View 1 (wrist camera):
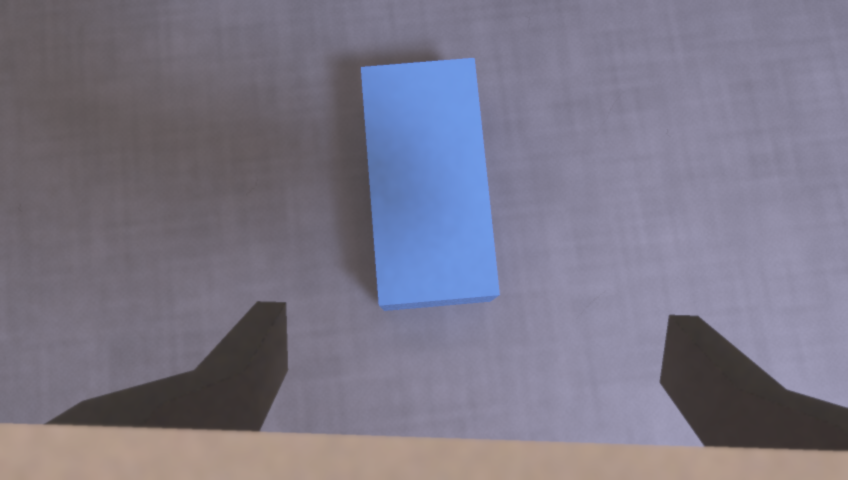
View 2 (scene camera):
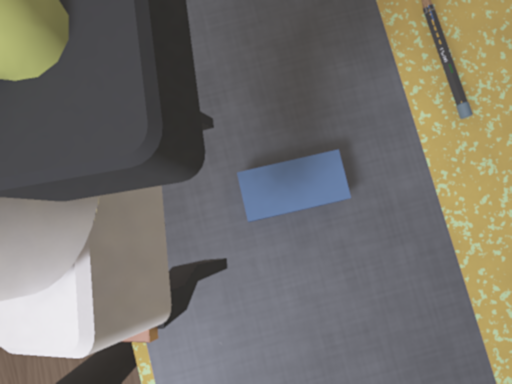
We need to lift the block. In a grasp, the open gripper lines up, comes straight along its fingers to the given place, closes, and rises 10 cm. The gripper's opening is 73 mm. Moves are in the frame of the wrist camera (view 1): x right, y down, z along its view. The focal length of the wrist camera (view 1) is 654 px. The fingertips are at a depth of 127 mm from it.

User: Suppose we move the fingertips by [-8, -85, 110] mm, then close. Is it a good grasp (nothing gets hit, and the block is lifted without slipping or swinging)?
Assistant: No

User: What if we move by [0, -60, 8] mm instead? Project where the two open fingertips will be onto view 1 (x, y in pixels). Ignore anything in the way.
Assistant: [295, 39] and [648, 50]

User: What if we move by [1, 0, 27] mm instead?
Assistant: [317, 320] and [628, 330]
